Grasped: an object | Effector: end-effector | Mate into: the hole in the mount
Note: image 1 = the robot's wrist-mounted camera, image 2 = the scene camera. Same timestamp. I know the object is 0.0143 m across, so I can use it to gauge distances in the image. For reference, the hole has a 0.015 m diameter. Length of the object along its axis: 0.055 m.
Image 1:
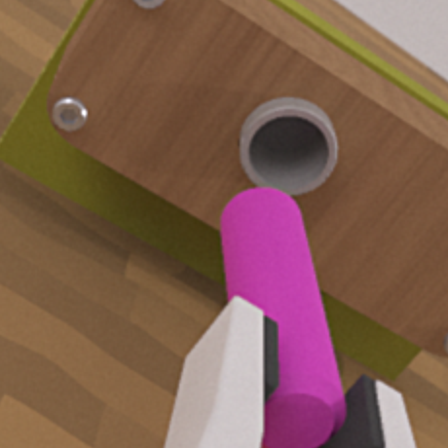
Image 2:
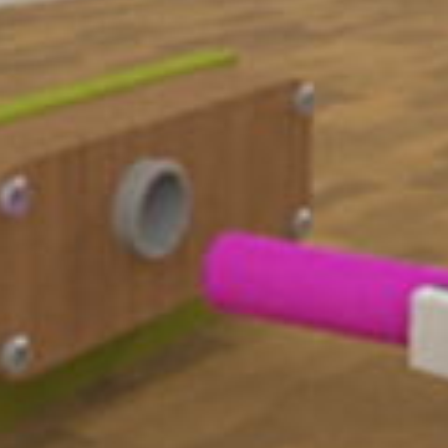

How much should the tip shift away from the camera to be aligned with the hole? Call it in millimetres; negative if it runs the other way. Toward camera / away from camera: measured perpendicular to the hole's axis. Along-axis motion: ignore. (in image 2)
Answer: -2

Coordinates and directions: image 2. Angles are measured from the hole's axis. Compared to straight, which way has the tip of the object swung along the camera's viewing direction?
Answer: Toward the camera

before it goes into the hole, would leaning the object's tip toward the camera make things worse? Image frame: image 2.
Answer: yes

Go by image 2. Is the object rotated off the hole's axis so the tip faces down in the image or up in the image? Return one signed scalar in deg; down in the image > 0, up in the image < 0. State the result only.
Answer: 1
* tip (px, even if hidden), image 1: [260, 218]
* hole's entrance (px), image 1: [288, 153]
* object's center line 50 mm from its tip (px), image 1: [291, 398]
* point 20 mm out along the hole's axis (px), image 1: [294, 201]
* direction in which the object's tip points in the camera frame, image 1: [-0.09, -0.52, 0.85]
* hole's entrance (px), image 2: [163, 211]
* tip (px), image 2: [216, 270]
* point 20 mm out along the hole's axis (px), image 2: [254, 229]
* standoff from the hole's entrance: 12 mm
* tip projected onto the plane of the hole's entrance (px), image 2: [160, 258]
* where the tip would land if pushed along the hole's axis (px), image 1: [258, 187]

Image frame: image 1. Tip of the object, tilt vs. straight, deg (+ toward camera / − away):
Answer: 3°

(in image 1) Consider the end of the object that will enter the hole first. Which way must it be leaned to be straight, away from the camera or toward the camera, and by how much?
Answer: Away from the camera, 3°

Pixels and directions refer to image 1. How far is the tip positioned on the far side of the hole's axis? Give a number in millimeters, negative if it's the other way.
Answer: 6

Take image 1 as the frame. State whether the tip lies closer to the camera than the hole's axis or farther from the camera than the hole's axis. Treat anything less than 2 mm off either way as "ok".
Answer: farther
